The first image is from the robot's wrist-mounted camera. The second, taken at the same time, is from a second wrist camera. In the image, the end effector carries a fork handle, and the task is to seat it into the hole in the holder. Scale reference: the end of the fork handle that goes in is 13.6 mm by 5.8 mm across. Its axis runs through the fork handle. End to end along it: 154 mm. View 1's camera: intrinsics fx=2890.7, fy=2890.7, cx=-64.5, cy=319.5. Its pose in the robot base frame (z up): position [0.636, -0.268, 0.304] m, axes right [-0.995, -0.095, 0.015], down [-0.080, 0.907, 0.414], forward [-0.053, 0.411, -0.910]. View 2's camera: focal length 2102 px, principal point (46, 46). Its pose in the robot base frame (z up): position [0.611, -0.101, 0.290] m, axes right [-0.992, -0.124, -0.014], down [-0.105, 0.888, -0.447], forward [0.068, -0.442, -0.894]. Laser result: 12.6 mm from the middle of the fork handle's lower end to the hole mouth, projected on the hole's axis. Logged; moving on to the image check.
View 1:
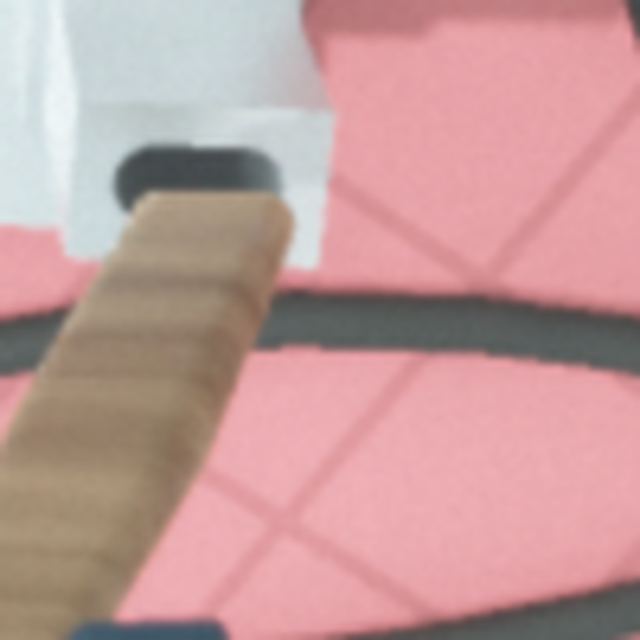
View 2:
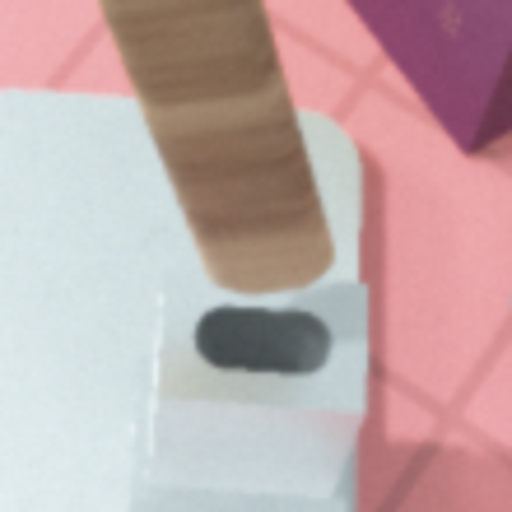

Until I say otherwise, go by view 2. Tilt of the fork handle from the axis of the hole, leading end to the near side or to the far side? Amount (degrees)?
near side, 4 degrees
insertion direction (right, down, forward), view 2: [0.01, 0.45, 0.89]
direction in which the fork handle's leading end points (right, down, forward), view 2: [0.24, 0.54, 0.80]
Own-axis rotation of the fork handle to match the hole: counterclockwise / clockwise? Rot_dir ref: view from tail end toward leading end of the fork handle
clockwise
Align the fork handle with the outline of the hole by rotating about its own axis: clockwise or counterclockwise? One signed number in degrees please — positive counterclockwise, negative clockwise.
-6
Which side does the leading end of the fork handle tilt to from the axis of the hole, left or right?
right
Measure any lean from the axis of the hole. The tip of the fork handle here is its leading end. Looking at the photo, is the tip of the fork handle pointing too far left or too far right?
It's pointing too far right.
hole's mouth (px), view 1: (198, 185)
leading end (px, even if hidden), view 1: (219, 212)
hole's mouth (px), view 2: (263, 339)
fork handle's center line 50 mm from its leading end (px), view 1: (124, 405)
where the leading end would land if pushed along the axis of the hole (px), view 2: (266, 317)
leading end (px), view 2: (276, 277)
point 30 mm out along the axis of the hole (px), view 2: (287, 239)
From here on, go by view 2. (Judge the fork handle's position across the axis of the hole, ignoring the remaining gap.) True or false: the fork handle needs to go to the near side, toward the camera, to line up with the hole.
True
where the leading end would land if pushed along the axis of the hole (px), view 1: (204, 157)
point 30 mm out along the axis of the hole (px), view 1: (236, 327)
